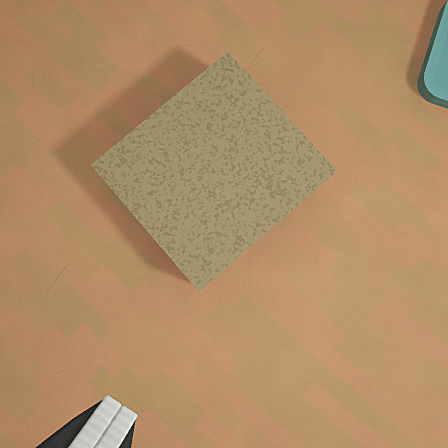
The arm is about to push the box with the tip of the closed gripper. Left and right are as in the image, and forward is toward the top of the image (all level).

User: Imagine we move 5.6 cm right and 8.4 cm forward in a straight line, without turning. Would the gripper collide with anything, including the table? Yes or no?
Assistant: No
